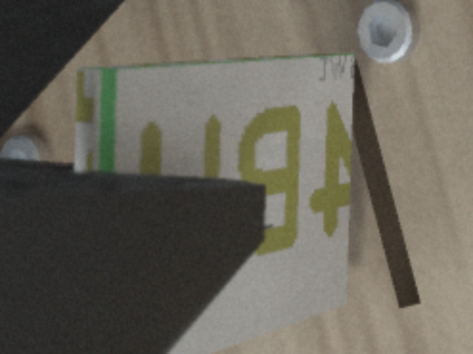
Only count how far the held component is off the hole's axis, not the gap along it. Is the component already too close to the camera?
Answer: No

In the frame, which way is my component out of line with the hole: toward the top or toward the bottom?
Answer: top

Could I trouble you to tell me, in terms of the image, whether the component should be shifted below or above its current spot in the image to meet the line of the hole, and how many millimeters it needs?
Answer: Below, 1 mm

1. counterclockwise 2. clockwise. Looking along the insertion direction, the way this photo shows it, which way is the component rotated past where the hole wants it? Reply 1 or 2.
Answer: 2

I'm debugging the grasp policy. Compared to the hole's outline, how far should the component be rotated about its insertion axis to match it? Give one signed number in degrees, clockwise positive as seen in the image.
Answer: -20°
